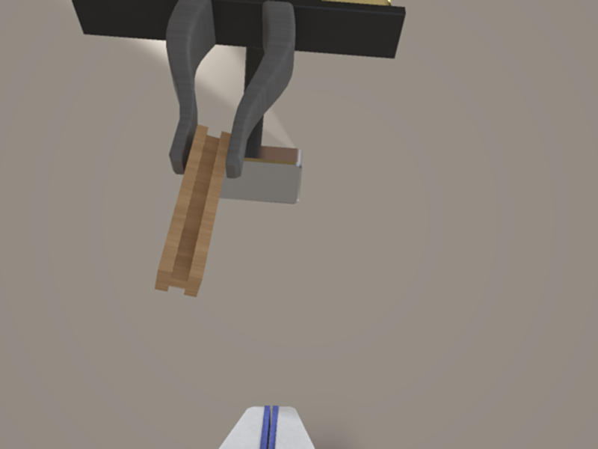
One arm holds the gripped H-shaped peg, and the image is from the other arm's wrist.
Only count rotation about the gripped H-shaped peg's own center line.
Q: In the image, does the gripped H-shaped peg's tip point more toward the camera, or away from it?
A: Toward

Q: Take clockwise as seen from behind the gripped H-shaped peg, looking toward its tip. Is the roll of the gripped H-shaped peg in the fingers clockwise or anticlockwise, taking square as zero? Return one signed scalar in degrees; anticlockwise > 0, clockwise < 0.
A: 15

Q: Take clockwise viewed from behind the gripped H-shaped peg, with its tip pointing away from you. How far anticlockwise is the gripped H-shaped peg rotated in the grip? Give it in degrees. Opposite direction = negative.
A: 15

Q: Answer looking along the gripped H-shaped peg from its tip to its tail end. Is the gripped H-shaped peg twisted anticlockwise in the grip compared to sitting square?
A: No

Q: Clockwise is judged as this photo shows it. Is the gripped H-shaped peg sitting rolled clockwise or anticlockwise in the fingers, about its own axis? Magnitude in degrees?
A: 15° clockwise
